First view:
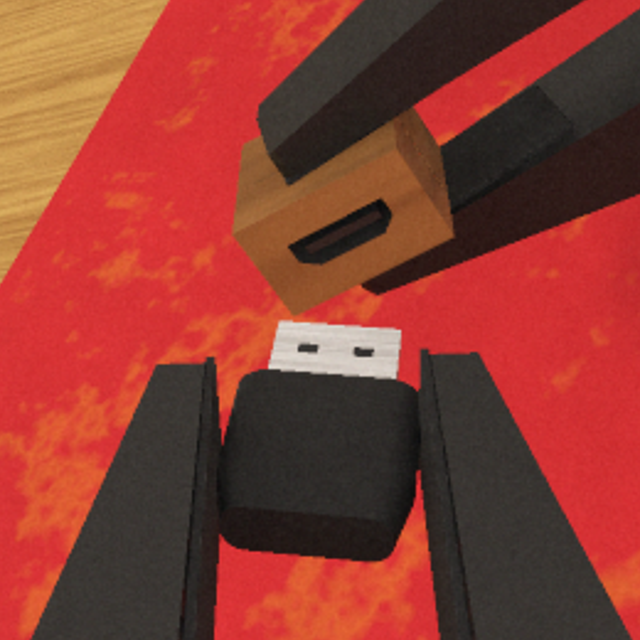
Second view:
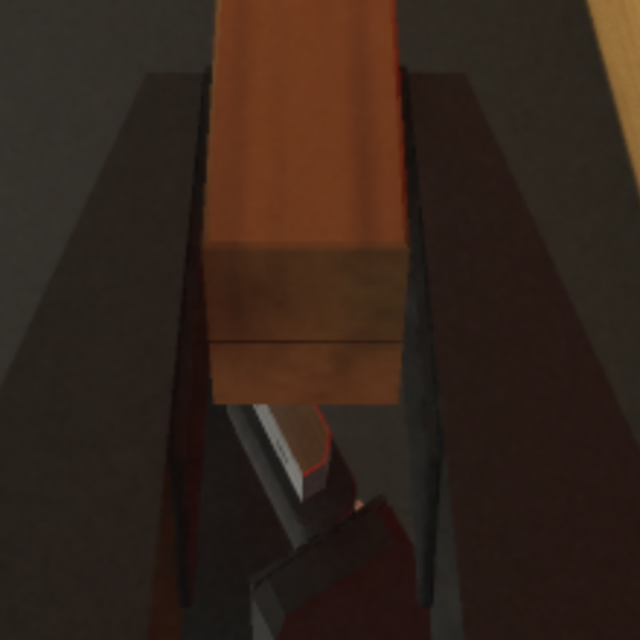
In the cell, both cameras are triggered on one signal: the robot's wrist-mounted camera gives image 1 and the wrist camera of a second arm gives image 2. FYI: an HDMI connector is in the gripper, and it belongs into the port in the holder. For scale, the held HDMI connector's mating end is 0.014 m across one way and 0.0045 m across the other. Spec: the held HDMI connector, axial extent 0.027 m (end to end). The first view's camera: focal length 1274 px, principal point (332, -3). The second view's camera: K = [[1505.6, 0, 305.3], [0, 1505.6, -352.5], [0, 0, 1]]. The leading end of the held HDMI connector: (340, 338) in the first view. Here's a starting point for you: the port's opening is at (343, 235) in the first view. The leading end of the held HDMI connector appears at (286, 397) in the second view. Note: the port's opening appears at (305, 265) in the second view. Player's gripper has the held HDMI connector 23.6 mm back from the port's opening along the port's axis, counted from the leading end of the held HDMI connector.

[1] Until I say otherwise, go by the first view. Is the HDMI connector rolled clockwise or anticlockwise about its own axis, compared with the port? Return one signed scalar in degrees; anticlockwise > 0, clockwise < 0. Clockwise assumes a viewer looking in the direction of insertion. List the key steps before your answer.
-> Across its tip, its midline runs from (280, 334) to (401, 343)
Matched to the port, that would run from (289, 357) to (393, 319)
So it's rolled about 30° clockwise
Final answer: -30
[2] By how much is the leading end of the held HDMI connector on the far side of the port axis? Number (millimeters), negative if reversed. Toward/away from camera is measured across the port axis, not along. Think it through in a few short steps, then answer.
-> The first view: tip at (340, 338), port at (343, 235)
The second view: tip at (286, 397), port at (305, 265)
Let g be the gap along the axis, d the offset away from the first view's camera, and s the offset to the right in the first view
s ≈ -0.6 mm
In the first view it looks 11.6 mm out along the axis: 0.56 g + 0.83 d = 11.6
In the second view it looks 12.3 mm out along the axis: 0.51 g - 0.43 d + 0.75 s = 12.3
Solving: g = 23.4 mm, d = -1.8 mm
Final answer: -1.8
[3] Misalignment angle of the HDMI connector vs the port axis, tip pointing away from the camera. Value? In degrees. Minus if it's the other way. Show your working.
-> Tip at (340, 338)
20 mm back along its center line: (316, 477)
If it were straight, that would be at (343, 466)
The difference has a component of 12.3 px further from the camera
At about 7.68 px/mm, that's 12.3 / 7.68 = 1.6 mm
Its rear end leans asin(1.6 / 20) = 5° that way, so its tip points nearer to the camera
Final answer: -5
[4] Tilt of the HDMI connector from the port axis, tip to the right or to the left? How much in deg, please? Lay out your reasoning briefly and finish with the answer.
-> Tip at (340, 338)
20 mm back along its center line: (316, 477)
If it were straight, that would be at (343, 466)
The difference has a component of 27.7 px to the left
At about 9.95 px/mm, that's 27.7 / 9.95 = 2.8 mm
Its rear end leans asin(2.8 / 20) = 8° that way, so its tip points to the right
Final answer: 8° right
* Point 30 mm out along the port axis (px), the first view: (347, 389)
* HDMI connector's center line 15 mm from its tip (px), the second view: (288, 443)
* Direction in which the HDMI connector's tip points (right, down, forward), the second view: [0.00, -0.69, -0.73]
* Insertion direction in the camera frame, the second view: [0.00, -0.79, -0.61]
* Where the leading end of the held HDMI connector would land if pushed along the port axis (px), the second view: (284, 269)
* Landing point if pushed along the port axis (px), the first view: (338, 223)
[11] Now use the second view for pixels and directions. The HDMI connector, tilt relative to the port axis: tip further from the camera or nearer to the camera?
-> Nearer
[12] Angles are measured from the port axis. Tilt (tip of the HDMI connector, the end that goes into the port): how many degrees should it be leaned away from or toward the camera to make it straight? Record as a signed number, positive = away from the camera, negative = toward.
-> 9°
